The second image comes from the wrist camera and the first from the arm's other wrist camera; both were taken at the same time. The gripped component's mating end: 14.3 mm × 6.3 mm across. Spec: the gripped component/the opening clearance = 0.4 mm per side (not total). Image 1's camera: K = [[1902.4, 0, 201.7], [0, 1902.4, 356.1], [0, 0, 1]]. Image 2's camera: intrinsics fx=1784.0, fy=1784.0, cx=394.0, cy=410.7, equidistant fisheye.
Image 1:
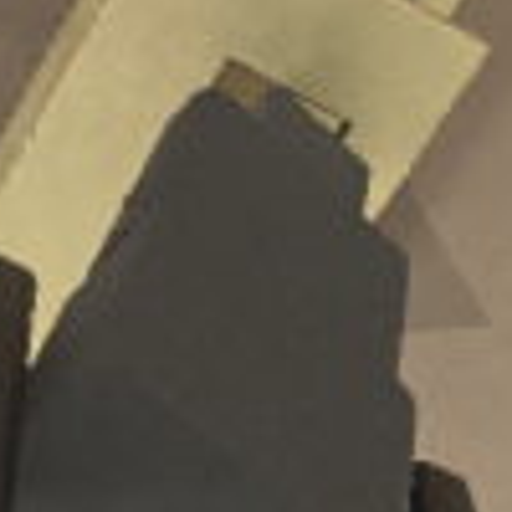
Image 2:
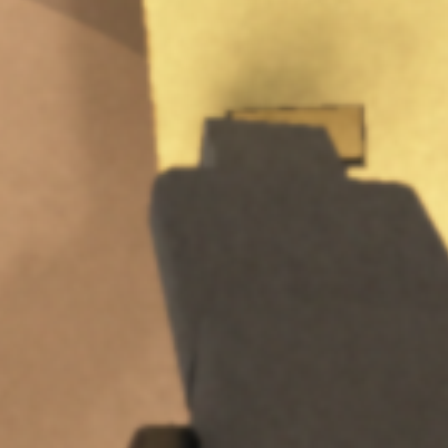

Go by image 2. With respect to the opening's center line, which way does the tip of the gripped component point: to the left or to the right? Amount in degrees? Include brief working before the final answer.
Tip at [260, 145]
50 mm back along its center line: [336, 344]
If it were straight, that would be at [233, 351]
The difference has a component of 101.7 px to the right
At about 11.01 px/mm, that's 101.7 / 11.01 = 9.2 mm
Its rear end leans asin(9.2 / 50) = 11° that way, so its tip points to the left
Final answer: 11° left
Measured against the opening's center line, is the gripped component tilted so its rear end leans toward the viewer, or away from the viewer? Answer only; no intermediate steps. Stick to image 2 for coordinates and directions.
toward
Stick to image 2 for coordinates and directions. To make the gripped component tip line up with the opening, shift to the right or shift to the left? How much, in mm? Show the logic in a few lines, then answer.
Tip at [260, 145], opening at [296, 139]
Gap along the axis ≈ 1.5 mm
Pushed straight in, it lands at [261, 140]
Its miss has a component of 35.2 px to the left
Scale that way ≈ 8.59 px/mm
Offset = 35.2 / 8.59 = 4.1 mm
Final answer: 4.1 mm right
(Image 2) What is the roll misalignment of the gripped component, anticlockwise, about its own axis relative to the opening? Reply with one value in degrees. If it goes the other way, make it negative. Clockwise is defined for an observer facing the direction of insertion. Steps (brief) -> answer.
Across its tip, its midline runs from [202, 140] to [317, 149]
Matched to the opening, that would run from [202, 151] to [318, 138]
So it's rolled about 12° clockwise
Final answer: -12
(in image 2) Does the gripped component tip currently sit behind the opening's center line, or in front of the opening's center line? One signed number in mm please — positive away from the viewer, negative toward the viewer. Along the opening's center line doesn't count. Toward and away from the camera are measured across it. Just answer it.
0.6
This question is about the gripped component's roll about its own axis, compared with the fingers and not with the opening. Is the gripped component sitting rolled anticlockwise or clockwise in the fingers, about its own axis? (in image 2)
clockwise
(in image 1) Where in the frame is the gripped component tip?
[305, 143]
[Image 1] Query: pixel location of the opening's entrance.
[273, 120]
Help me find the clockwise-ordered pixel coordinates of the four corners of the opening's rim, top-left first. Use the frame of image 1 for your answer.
[229, 62], [348, 125], [314, 177], [197, 115]
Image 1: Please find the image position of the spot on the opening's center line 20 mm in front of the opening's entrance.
[283, 198]
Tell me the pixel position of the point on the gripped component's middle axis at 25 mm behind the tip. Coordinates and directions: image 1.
[281, 222]
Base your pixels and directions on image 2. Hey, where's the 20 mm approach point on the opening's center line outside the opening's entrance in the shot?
[290, 209]
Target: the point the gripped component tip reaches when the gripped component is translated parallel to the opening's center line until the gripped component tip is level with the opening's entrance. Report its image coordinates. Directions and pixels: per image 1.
[304, 138]
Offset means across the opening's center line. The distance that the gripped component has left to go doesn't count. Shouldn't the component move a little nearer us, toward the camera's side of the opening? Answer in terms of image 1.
Yes
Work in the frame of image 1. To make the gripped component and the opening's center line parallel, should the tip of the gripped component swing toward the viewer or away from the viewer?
toward
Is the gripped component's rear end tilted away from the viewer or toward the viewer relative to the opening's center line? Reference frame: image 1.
toward
